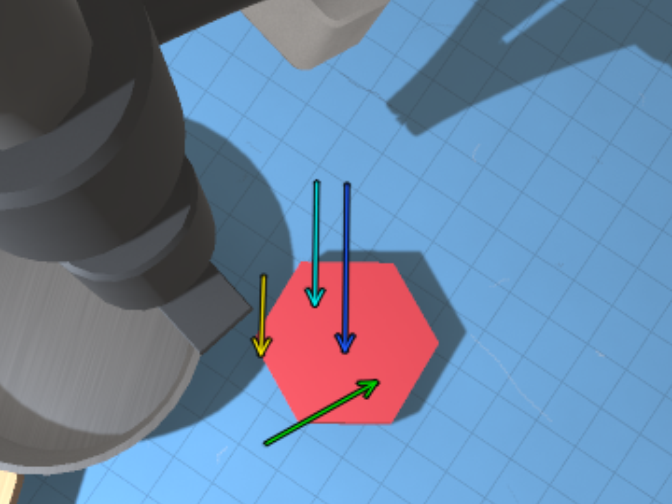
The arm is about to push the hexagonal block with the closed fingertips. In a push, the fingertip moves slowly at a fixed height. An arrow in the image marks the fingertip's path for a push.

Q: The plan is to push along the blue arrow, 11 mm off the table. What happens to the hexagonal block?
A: It slides along with almost no turn.
